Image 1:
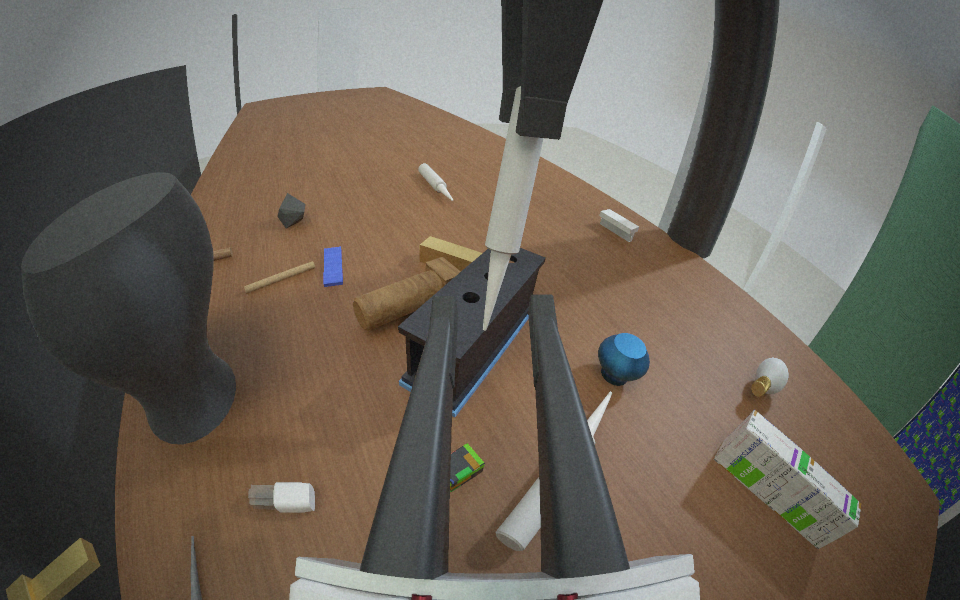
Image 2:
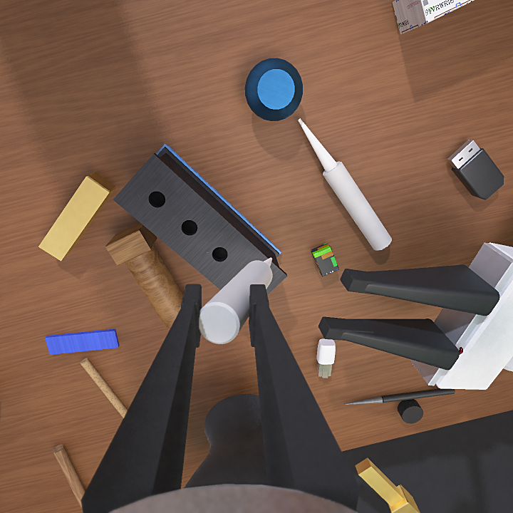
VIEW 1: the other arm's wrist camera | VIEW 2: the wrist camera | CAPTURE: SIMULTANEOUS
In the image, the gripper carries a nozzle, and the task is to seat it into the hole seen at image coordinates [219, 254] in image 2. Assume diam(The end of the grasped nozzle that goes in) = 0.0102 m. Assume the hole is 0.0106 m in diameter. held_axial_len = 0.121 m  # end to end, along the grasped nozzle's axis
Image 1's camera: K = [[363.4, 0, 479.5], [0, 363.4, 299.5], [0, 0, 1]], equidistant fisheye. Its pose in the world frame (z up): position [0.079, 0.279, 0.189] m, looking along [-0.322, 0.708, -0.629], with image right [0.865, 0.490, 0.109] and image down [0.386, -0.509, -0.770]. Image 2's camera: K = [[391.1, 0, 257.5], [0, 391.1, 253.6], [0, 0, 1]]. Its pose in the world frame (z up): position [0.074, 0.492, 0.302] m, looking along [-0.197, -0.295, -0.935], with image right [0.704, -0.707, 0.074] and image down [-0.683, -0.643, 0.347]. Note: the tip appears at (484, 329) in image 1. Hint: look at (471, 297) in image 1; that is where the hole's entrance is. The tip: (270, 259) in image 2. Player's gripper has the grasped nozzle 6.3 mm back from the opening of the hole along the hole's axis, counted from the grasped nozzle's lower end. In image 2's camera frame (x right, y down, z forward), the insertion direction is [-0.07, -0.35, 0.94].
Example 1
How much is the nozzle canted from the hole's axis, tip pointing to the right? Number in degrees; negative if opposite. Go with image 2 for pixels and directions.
14

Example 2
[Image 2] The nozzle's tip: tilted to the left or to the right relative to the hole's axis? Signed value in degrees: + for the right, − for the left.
14

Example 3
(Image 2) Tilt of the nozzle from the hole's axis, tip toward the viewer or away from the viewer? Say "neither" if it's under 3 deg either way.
Away

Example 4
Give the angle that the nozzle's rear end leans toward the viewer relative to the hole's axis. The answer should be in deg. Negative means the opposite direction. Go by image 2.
11

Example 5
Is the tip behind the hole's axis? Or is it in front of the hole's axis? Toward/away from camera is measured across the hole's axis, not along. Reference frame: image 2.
Behind

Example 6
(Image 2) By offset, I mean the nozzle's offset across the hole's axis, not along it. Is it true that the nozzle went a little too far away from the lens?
Yes

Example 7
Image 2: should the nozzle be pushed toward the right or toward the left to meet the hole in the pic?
toward the left

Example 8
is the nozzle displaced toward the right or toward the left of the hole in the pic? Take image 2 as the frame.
toward the right
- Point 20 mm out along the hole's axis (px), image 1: (474, 270)
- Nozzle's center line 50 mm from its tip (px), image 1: (504, 236)
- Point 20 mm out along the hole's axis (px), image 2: (219, 265)
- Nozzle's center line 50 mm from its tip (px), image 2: (255, 277)
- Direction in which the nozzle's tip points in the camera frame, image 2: [0.20, -0.19, 0.96]
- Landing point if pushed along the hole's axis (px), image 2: (269, 255)
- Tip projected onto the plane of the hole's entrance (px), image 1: (483, 337)
